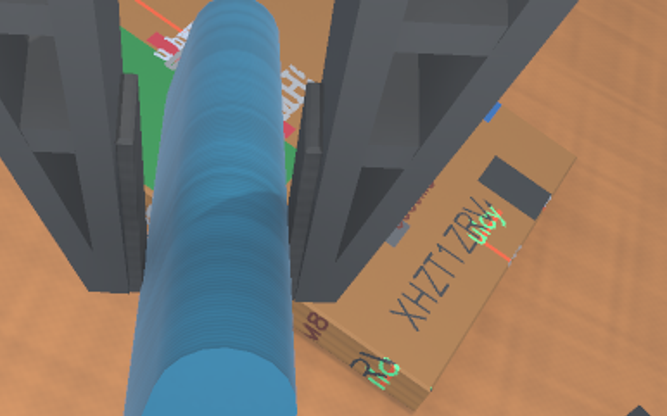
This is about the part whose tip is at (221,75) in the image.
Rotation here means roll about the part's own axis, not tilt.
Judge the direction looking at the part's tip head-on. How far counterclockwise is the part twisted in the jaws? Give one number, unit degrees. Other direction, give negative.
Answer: +19
